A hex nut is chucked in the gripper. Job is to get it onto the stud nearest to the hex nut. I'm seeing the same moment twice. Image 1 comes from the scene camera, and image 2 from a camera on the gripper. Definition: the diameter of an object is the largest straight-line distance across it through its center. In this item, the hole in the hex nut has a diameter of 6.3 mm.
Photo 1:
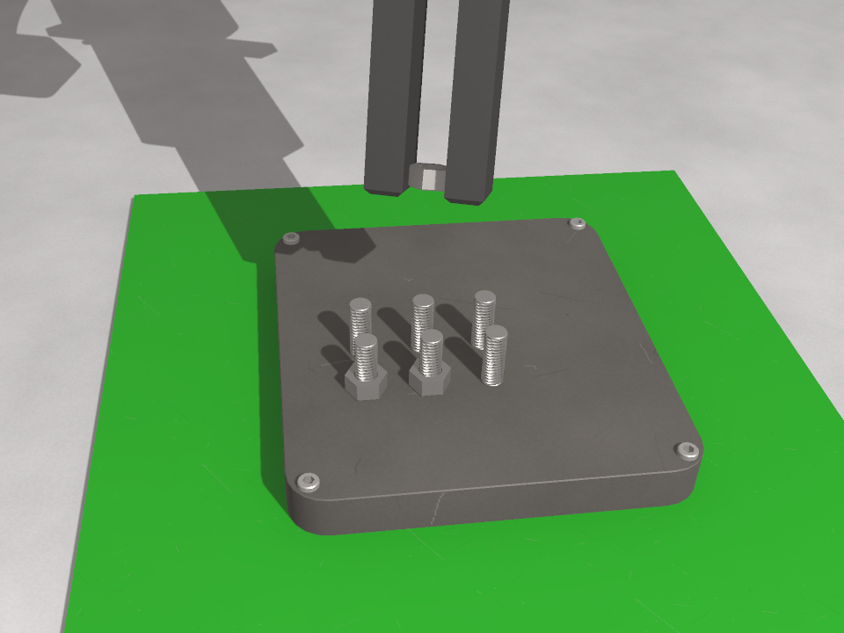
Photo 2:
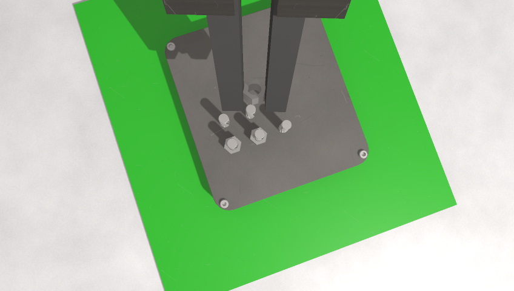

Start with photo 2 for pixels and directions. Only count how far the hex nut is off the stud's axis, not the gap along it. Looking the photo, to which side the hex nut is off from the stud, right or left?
Right
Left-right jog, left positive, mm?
1 mm
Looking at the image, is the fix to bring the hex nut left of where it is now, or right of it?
The fix is to bring it left.
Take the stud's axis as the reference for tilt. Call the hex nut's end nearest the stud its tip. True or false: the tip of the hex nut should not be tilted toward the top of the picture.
False
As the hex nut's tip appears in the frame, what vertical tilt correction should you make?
Tip tilted up
